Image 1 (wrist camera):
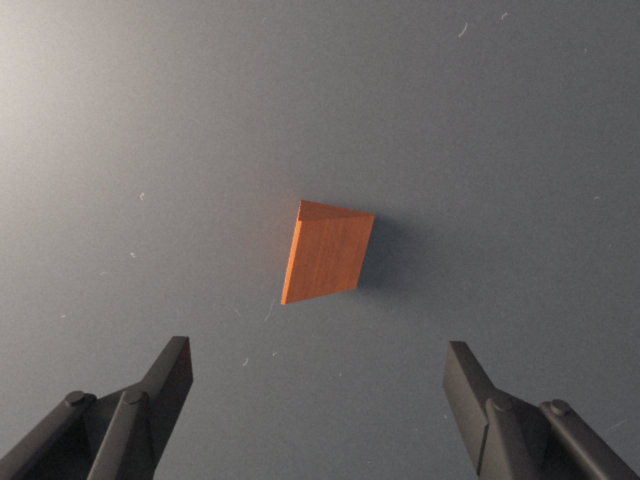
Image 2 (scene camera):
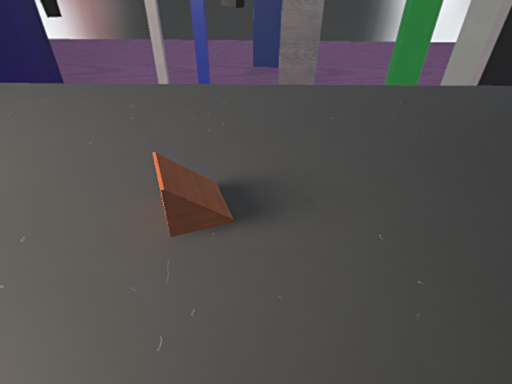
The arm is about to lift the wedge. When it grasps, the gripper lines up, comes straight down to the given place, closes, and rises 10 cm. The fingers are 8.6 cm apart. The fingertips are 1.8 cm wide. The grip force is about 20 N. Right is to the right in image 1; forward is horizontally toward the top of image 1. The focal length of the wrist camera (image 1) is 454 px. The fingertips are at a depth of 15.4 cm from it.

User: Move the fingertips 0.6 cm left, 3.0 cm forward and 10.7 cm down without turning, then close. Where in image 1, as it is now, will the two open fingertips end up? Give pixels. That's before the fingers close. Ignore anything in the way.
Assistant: (229, 191) and (390, 194)

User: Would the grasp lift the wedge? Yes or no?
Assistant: No

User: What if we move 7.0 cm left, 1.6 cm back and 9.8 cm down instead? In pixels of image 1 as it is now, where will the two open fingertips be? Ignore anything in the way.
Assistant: (116, 276) and (271, 279)

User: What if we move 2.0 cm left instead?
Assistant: (131, 359) and (385, 363)

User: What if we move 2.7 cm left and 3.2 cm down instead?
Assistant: (145, 311) and (357, 315)

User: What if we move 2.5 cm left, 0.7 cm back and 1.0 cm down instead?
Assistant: (133, 357) and (369, 362)

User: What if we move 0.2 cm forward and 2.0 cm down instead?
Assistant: (204, 323) and (432, 327)

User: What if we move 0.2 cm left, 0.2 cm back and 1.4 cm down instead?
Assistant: (196, 339) and (429, 344)

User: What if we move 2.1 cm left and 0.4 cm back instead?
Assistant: (131, 368) and (382, 373)
